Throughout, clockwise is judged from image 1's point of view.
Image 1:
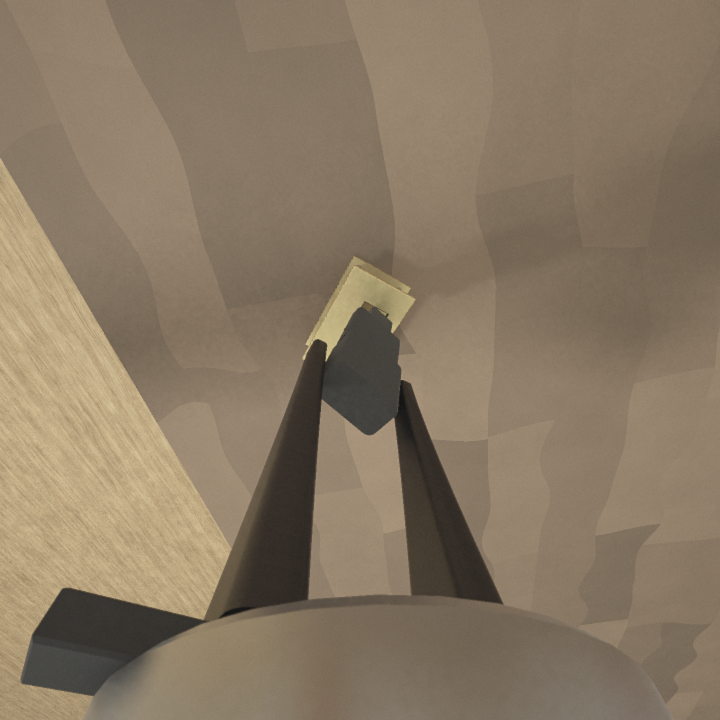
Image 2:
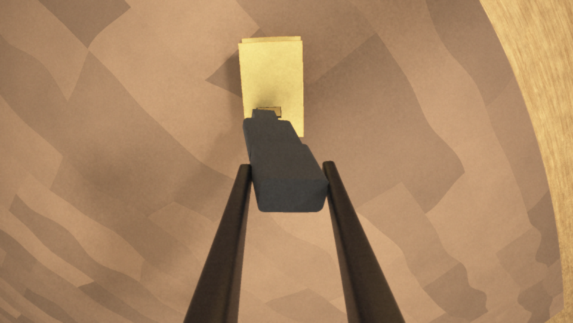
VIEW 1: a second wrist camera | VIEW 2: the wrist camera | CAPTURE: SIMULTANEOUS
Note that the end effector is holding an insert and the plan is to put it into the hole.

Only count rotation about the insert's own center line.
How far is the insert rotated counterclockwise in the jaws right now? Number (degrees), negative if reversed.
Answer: -12

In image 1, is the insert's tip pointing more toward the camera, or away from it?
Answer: away

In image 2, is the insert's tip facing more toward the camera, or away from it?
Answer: away

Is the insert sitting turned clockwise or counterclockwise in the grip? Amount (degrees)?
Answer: 12° clockwise
